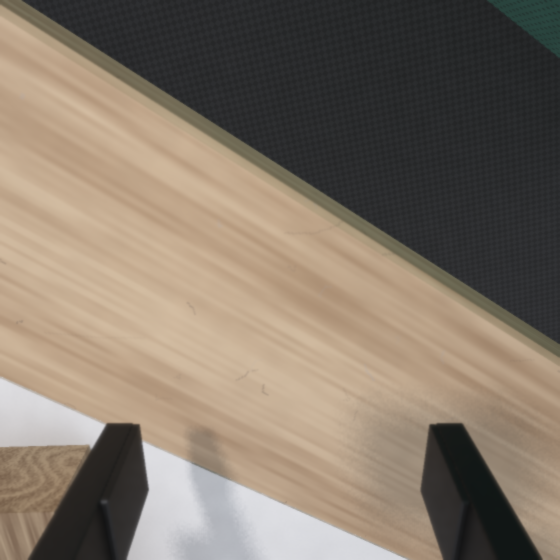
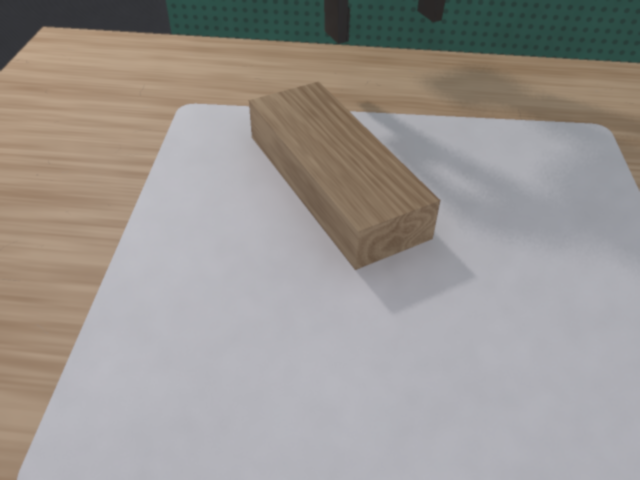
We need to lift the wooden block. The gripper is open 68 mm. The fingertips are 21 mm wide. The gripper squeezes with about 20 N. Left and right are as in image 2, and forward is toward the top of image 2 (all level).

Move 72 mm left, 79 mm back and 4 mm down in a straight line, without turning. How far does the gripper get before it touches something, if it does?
All the way
